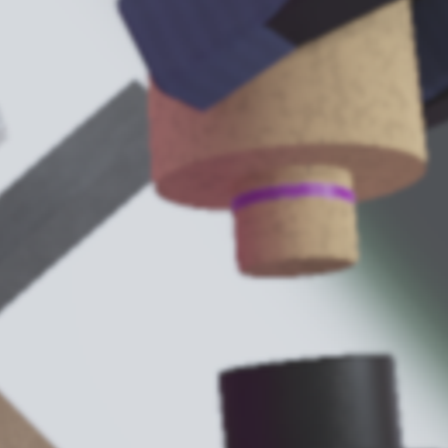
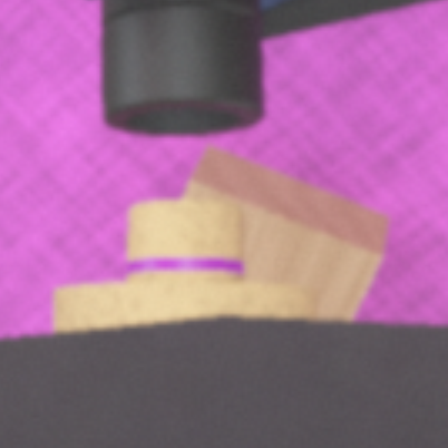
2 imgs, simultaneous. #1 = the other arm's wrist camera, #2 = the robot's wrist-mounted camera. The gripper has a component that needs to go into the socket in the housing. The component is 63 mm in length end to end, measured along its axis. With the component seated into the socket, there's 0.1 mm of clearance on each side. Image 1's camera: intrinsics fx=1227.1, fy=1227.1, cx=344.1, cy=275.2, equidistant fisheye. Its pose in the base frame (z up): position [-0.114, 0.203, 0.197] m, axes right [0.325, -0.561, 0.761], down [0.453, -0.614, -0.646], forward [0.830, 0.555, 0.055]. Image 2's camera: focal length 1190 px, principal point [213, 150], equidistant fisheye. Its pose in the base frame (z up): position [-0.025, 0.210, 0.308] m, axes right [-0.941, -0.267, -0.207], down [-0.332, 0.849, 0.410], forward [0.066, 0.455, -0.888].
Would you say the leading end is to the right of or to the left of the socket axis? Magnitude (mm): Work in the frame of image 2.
0 mm
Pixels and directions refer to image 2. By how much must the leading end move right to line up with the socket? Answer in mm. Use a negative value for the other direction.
0
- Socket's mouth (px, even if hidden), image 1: [305, 363]
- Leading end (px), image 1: [297, 268]
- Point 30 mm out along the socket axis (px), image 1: [278, 69]
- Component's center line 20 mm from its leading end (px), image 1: [281, 76]
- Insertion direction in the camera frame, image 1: [0.10, 0.99, -0.14]
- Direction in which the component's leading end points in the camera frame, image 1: [0.09, 0.98, -0.16]
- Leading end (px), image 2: [185, 208]
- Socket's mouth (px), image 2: [183, 121]
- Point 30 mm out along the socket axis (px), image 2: [191, 405]
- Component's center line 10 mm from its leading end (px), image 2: [185, 303]
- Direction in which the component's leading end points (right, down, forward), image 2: [0.00, -0.98, 0.20]
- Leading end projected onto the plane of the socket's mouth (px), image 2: [183, 121]
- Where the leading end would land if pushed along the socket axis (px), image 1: [306, 363]
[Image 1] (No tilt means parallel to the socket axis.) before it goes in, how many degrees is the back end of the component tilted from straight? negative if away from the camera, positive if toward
-2°
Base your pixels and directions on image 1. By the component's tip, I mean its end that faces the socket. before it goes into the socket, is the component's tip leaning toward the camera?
yes
